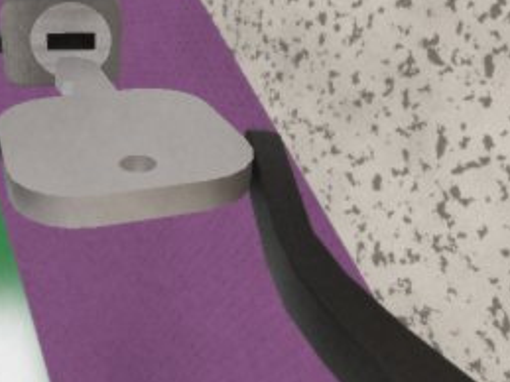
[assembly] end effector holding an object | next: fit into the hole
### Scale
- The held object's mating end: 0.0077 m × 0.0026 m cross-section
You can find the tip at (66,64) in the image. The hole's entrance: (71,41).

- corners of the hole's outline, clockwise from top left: (46,33), (95,32), (95,49), (47,50)
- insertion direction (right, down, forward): [-0.06, -0.56, 0.83]
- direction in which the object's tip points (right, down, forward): [-0.25, -0.44, 0.86]
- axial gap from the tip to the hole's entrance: 6.9 mm
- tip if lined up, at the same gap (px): (71,58)
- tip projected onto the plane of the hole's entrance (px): (66,47)

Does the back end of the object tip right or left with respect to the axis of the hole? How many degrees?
right, 11 degrees

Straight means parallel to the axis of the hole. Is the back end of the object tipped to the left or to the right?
right

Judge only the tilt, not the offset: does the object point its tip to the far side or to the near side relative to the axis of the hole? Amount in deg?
far side, 7 degrees

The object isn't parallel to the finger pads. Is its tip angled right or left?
left

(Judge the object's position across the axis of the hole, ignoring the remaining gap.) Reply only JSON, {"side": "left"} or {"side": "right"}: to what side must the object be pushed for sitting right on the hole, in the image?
{"side": "right"}

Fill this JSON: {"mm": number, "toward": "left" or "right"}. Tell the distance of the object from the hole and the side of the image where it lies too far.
{"mm": 0.7, "toward": "left"}
